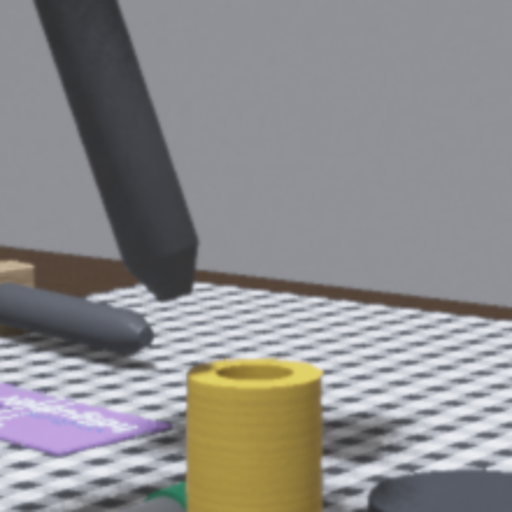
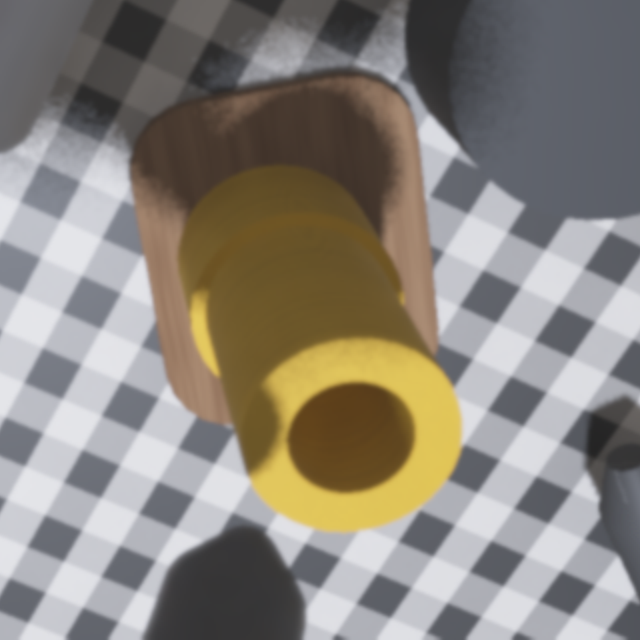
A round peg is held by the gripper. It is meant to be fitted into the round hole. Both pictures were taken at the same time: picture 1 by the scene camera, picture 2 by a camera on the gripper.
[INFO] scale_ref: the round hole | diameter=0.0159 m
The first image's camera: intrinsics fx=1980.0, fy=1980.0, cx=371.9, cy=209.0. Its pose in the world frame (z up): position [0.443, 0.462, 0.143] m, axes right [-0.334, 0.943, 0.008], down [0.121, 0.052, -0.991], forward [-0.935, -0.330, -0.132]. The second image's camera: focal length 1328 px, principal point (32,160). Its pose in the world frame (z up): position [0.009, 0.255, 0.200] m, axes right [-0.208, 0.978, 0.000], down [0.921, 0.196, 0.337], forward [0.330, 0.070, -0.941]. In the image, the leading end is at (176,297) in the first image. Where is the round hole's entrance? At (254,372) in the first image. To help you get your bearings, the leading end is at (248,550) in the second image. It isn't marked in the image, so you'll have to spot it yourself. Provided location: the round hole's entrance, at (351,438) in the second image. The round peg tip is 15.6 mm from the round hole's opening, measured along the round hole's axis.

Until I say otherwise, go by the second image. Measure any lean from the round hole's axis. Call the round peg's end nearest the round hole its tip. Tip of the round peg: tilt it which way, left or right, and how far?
18° to the left
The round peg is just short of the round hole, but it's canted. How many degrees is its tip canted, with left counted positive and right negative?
-18°
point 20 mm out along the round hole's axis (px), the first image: (254,273)
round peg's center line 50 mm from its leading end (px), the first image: (94,55)
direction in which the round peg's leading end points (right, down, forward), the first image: [0.31, 0.94, 0.11]
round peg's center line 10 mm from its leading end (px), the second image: (232,607)
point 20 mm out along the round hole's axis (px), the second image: (393,537)
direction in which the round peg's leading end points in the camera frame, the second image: [0.32, -0.34, 0.88]
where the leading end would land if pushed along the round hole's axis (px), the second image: (229,473)
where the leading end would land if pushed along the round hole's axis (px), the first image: (177,375)
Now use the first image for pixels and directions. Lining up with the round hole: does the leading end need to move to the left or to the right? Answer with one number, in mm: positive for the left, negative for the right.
-15.4
